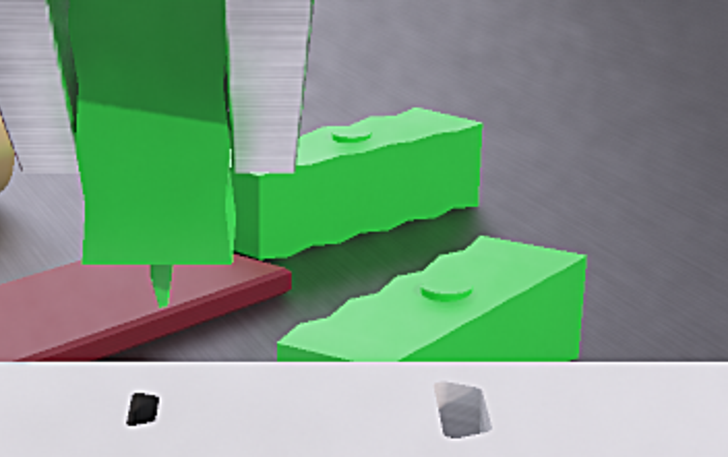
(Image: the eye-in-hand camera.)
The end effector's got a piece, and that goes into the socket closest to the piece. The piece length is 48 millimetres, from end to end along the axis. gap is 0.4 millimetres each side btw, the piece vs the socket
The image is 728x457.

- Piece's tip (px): (164, 302)
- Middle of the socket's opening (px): (143, 408)
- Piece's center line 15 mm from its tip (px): (158, 126)
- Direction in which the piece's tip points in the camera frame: [0.00, 0.88, 0.48]
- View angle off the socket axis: 68.1°
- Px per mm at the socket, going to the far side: 4.2
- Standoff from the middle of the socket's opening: 10 mm
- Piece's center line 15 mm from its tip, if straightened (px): (158, 126)
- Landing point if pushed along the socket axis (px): (167, 408)
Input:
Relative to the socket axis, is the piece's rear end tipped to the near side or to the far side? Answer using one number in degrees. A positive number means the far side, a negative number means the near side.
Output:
0.0
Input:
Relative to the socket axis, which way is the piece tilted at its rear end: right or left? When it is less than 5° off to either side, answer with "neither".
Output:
neither
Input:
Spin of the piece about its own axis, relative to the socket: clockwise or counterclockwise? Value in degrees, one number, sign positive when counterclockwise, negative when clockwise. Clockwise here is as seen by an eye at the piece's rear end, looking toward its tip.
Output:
0.0
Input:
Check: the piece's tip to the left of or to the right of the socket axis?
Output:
Right
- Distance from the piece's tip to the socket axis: 2 mm
